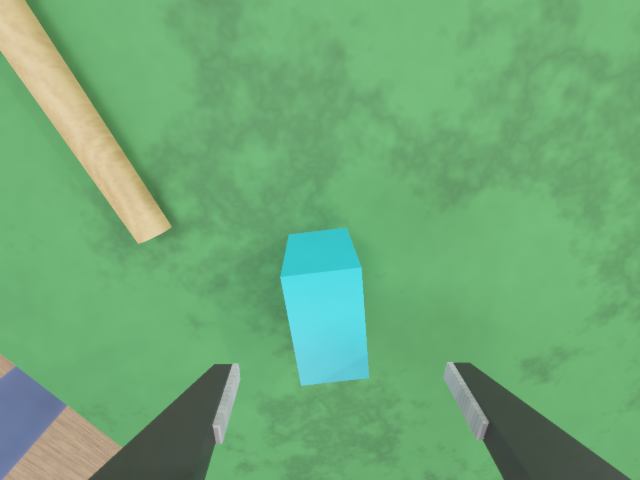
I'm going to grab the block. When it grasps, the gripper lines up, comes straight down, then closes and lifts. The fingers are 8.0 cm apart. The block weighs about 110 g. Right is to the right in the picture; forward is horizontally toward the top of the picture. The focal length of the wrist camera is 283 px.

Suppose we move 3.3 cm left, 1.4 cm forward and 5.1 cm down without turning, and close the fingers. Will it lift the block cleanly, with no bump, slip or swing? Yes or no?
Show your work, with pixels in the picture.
Open fingertips: (196, 275) and (347, 276)
Their height above the table: 2.7 cm
Way in: a finger hits the block at (358, 296).
Answer: No

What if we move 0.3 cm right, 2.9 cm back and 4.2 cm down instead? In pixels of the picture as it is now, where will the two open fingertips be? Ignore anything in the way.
(267, 350) and (409, 350)

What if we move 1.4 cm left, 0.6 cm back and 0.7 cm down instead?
(210, 368) and (401, 367)

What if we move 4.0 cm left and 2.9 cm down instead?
(167, 324) and (336, 324)
